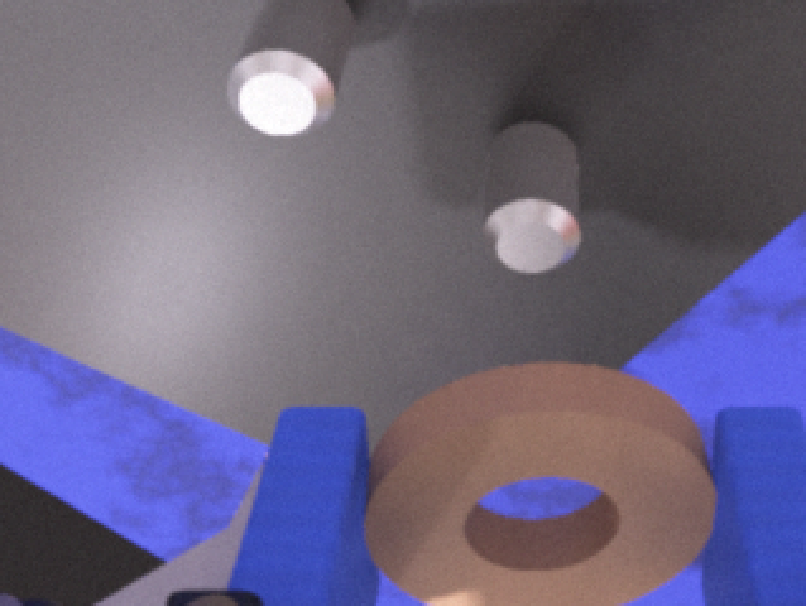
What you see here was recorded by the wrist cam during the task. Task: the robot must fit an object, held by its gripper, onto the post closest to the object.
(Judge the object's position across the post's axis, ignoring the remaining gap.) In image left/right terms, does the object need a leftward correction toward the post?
Yes
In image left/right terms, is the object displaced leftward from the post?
No
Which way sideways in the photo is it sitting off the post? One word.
right
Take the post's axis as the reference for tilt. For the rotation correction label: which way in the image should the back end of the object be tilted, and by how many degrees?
Left, 4°
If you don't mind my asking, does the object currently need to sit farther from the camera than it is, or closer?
closer
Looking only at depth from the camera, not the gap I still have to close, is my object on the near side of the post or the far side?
It's on the far side.
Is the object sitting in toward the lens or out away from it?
out
